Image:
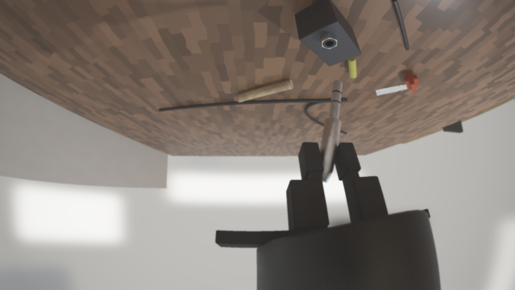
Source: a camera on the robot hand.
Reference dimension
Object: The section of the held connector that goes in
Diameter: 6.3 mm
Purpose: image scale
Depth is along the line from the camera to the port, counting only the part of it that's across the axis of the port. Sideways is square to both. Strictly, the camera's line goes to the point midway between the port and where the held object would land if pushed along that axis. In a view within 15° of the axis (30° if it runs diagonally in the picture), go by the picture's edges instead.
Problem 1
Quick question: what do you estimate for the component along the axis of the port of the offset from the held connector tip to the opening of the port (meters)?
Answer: 0.035 m
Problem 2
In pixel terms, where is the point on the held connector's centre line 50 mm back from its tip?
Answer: (327, 152)
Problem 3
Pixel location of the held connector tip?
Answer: (337, 81)
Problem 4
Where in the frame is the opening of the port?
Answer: (329, 43)
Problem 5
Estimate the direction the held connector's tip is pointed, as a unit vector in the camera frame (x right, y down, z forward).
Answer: [0.27, -0.94, 0.20]
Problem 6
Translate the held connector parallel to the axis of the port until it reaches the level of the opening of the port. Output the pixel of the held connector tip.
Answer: (328, 42)
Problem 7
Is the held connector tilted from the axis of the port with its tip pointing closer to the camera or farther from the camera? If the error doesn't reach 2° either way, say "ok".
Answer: Farther
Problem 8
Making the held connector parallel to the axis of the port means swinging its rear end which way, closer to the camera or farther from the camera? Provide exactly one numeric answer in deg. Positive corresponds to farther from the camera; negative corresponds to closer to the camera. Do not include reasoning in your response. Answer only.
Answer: +8
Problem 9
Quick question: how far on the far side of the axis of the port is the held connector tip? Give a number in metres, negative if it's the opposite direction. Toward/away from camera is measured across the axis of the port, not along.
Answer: -0.001
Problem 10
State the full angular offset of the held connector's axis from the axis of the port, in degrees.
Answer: 16°
